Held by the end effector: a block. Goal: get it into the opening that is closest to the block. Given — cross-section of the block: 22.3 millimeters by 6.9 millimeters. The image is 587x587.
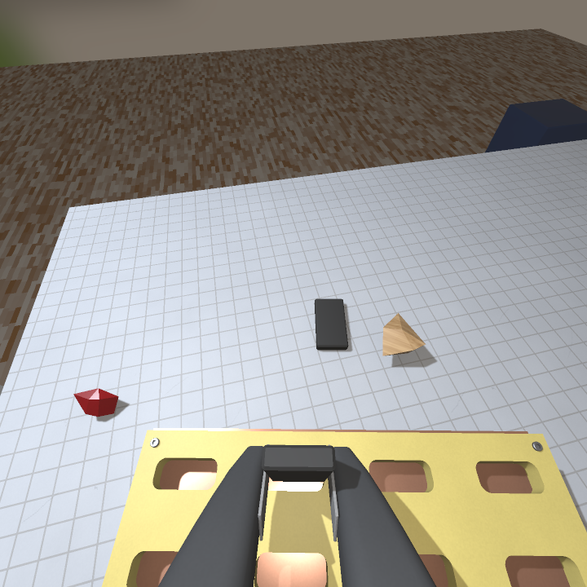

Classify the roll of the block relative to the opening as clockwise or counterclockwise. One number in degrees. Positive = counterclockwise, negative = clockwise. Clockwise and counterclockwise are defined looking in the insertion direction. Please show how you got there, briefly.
Across its bottom, its midline runs from [273, 471] to [323, 472]
Matched to the opening, that would run from [273, 471] to [323, 472]
So it's rolled about 0°
Answer: 0

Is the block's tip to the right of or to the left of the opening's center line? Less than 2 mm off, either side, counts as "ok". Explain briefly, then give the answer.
Bottom at [298, 472], opening at [292, 474]
Gap along the axis ≈ 9.8 mm
Pushed straight in, it lands at [298, 474]
Its miss has a component of 5.6 px right
Scale that way ≈ 2.26 px/mm
Offset = 5.6 / 2.26 = 2.5 mm
Answer: Right

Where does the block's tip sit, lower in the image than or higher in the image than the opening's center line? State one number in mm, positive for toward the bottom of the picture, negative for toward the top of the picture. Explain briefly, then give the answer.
Bottom at [298, 472], opening at [292, 474]
Gap along the axis ≈ 9.8 mm
Pushed straight in, it lands at [298, 474]
Its miss has a component of 0.0 px toward the top of the picture
Scale that way ≈ 2.63 px/mm
Offset = 0.0 / 2.63 = 0.0 mm
Answer: 0.0
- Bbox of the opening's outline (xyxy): [261, 458, 324, 491]
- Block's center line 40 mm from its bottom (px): [298, 457]
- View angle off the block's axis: 5°
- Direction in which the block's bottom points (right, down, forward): [0.00, 0.59, 0.81]
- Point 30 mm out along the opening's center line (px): [291, 466]
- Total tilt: 0°
